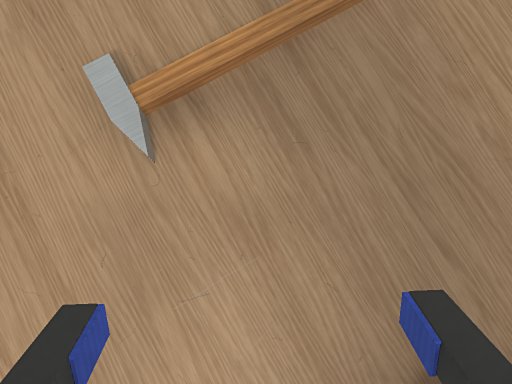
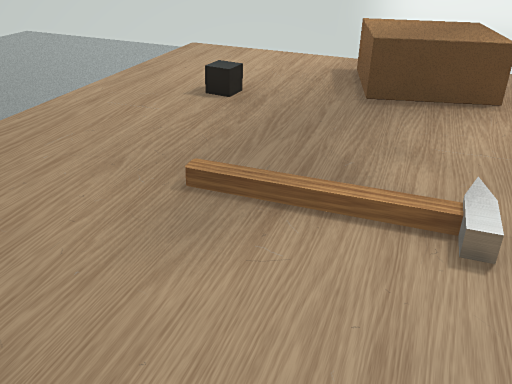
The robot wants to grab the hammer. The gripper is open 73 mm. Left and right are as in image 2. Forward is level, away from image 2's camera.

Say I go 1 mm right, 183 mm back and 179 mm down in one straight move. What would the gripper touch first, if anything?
The hammer
